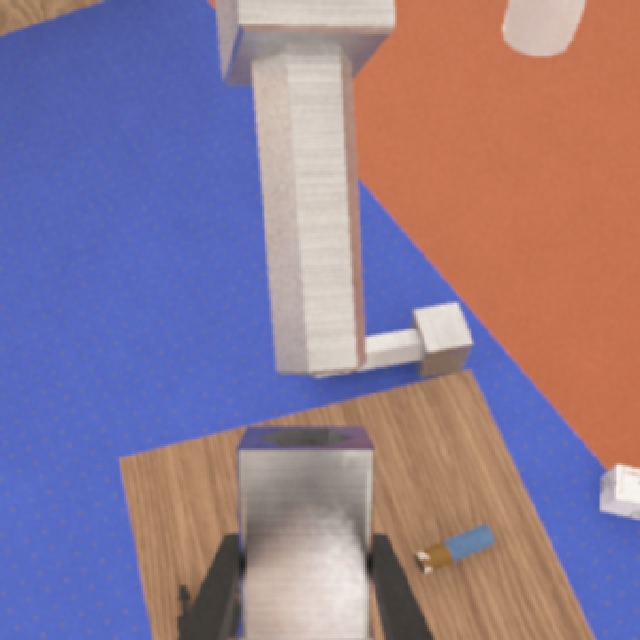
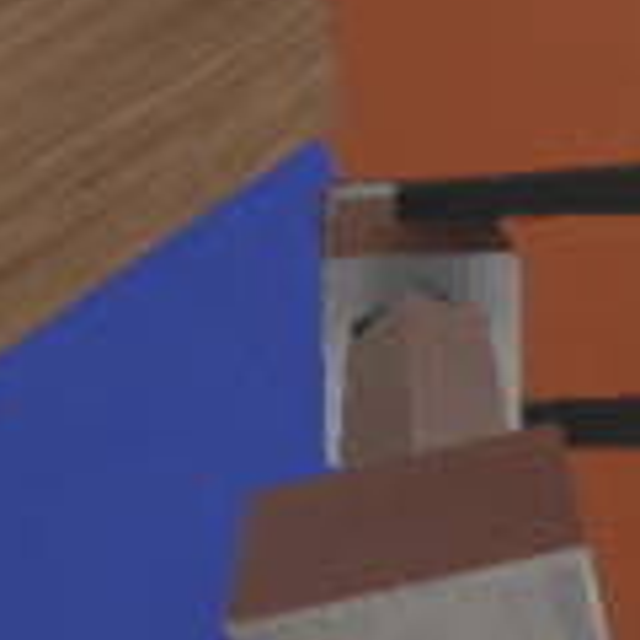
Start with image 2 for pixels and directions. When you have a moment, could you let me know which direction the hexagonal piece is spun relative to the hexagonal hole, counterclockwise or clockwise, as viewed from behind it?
Counterclockwise

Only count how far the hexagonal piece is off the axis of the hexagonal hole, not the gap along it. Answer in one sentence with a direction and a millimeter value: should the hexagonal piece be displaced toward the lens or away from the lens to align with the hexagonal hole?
It should be displaced 4.5 mm away from the lens.

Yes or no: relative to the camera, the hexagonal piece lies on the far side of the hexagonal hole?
No

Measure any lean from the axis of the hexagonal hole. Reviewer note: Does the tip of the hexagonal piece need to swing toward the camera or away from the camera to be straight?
The tip needs to swing 4° away from the camera.

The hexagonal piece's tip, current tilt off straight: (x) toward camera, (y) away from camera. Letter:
x

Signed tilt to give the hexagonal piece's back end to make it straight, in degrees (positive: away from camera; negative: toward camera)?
-4°

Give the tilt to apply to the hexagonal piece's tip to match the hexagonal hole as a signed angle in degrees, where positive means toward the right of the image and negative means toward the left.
-2°
